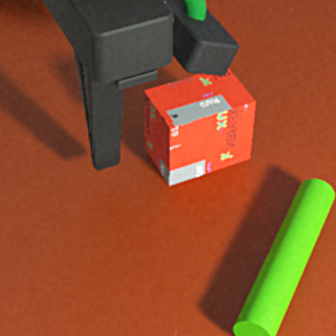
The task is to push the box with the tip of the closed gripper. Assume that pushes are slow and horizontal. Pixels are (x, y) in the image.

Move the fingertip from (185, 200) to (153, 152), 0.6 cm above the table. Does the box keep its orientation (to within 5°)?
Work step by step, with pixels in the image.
In the image, it goes mostly up.
The center of mass is at (198, 125). Projected to the push's height, it's at (197, 147).
The push's line passes left of the center of mass.
Pushing up, left of the center of mass, turns it clockwise.
Answer: No.
